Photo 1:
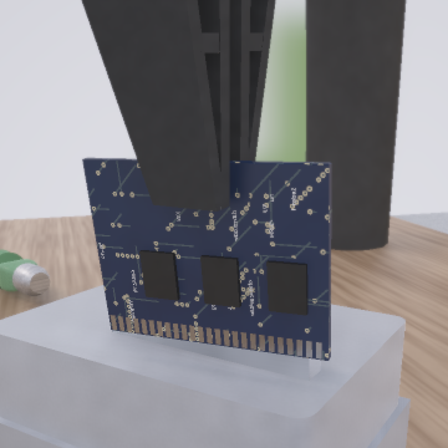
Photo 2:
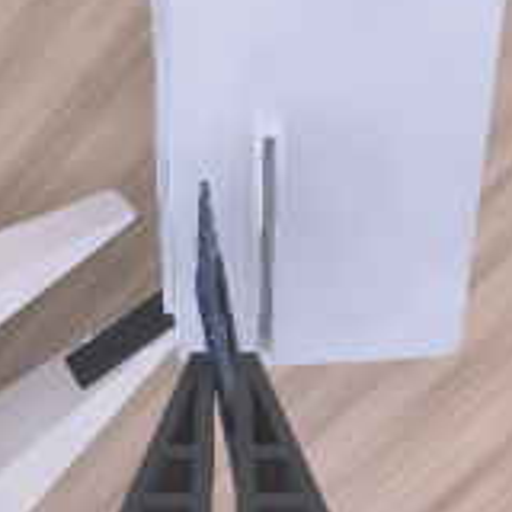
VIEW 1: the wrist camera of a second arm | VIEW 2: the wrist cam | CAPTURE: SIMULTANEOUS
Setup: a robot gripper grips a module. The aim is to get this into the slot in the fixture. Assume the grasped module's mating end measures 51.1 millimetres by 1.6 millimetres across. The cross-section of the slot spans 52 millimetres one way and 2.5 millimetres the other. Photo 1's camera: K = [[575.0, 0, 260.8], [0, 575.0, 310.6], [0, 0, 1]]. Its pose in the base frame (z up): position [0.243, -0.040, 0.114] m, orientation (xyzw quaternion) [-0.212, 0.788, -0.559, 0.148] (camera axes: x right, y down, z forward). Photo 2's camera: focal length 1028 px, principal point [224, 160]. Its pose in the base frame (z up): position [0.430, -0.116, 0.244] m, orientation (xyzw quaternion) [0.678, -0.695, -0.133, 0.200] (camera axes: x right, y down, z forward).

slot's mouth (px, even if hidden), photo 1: [207, 326]
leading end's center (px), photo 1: [213, 343]
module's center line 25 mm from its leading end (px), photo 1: [203, 230]
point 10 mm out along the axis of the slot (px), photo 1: [206, 285]
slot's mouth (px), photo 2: [267, 251]
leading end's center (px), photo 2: [223, 287]
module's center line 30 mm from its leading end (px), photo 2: [223, 380]
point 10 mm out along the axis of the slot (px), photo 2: [274, 278]
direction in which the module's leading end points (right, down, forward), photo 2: [0.00, -0.46, 0.89]
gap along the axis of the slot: 0.5 mm
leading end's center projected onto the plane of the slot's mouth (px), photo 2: [223, 285]
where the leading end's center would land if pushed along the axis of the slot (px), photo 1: [213, 345]
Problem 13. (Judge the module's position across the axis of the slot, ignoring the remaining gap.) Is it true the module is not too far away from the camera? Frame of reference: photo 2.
No
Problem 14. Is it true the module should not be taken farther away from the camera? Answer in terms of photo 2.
Yes
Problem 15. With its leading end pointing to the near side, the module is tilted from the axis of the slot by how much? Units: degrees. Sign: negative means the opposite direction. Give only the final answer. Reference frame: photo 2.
-1.1
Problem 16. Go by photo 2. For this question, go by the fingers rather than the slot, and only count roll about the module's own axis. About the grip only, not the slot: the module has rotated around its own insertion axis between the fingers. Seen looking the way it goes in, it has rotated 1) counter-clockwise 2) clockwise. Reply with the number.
1
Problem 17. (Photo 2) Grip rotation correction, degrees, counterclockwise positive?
-8.8°
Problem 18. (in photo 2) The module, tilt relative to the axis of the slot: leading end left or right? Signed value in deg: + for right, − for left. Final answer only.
5.5
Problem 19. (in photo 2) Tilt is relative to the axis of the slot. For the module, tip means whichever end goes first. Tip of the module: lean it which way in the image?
Left
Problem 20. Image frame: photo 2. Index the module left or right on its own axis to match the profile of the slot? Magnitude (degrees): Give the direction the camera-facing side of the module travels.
right, 8.8 degrees
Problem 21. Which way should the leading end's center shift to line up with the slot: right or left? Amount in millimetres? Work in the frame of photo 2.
right, 10.4 mm
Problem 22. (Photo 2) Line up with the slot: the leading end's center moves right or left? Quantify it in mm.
right, 10.4 mm
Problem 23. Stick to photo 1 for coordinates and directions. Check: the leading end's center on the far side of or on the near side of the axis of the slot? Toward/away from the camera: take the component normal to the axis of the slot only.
near side
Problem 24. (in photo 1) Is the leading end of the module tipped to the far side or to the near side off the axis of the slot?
far side
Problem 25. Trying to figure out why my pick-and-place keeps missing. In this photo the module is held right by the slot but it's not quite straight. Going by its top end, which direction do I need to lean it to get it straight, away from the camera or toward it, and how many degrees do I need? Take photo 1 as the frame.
Away from the camera, 4.6°
